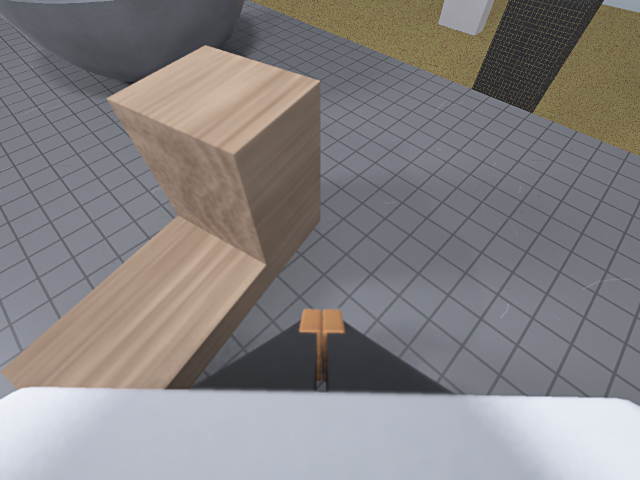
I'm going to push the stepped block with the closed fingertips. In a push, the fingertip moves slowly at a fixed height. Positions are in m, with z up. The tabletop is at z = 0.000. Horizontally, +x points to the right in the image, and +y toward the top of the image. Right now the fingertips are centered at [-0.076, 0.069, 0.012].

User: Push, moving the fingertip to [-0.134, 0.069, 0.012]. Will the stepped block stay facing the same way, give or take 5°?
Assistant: No.
